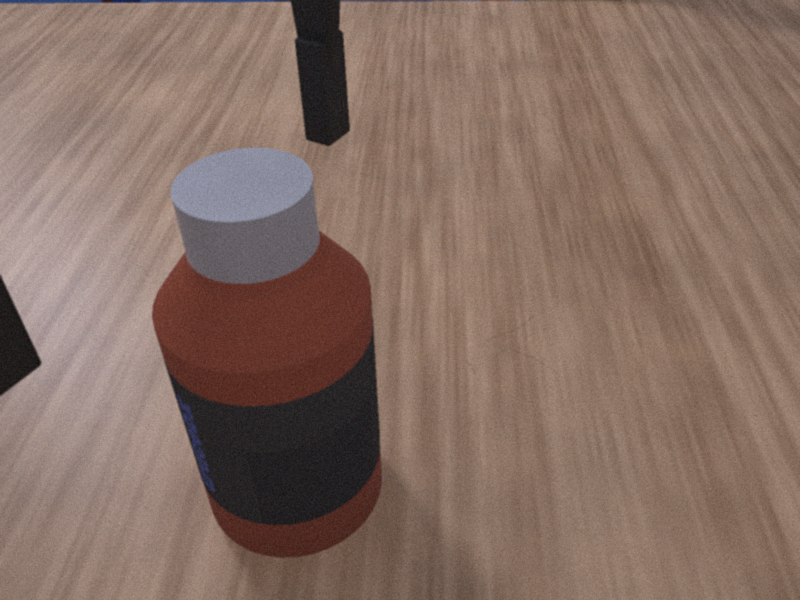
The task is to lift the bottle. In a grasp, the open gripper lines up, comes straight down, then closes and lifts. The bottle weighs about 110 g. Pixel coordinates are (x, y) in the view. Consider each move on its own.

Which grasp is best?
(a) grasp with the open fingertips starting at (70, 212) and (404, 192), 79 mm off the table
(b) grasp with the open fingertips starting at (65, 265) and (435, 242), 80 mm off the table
(b)

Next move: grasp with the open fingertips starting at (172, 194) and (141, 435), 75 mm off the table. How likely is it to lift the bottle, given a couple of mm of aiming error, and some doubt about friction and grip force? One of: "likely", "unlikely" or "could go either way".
unlikely

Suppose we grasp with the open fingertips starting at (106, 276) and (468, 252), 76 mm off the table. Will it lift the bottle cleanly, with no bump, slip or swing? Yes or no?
Yes

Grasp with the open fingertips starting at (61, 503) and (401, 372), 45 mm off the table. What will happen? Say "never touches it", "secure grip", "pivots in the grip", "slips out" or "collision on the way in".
slips out

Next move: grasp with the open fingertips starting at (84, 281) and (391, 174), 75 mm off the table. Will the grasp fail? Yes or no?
Yes

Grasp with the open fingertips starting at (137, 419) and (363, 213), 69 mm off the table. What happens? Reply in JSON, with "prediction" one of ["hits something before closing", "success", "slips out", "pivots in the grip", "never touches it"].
{"prediction": "success"}

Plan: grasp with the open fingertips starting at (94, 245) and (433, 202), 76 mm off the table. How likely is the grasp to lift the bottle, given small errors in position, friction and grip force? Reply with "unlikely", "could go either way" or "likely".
unlikely

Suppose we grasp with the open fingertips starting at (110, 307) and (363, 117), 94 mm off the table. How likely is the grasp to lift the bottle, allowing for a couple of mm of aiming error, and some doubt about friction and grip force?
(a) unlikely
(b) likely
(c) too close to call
b

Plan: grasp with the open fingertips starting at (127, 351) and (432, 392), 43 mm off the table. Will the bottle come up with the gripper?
Yes.

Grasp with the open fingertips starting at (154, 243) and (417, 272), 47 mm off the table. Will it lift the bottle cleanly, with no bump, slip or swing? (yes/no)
no
